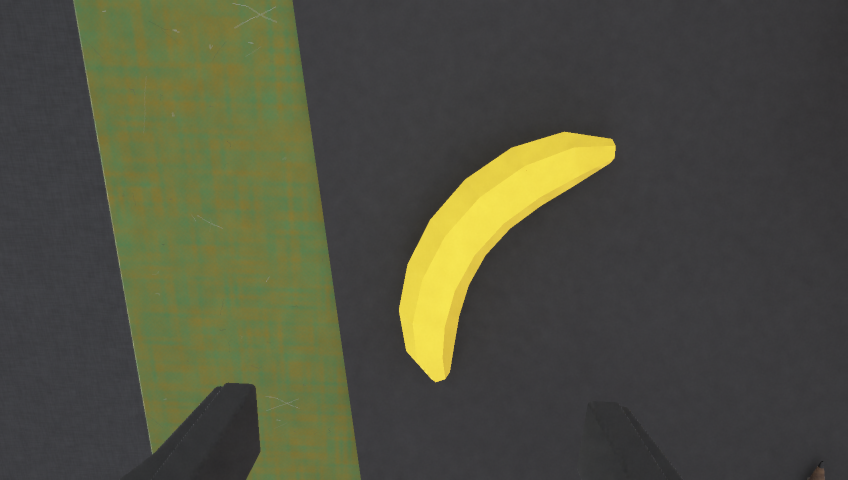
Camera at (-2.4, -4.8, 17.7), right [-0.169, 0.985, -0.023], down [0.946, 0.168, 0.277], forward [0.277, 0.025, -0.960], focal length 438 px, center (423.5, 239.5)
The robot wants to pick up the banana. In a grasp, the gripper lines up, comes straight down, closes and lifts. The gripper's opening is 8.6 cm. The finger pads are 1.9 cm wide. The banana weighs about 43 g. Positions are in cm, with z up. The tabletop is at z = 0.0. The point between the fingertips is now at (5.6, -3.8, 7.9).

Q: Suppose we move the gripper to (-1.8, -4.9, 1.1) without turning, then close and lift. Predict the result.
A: A finger hits the banana on the way in.

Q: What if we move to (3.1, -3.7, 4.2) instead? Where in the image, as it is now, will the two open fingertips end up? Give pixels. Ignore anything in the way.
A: (309, 283) and (569, 296)

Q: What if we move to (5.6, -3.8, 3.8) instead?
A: (303, 342) and (544, 353)

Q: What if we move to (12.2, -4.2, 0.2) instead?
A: (303, 424) and (484, 434)

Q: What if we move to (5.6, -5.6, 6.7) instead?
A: (216, 381) and (509, 395)

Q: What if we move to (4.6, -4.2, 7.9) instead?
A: (244, 386) and (575, 403)

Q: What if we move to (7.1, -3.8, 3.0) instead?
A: (305, 367) and (529, 378)

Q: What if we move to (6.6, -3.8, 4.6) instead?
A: (293, 379) and (542, 391)

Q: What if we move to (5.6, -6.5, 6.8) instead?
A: (180, 378) and (476, 393)
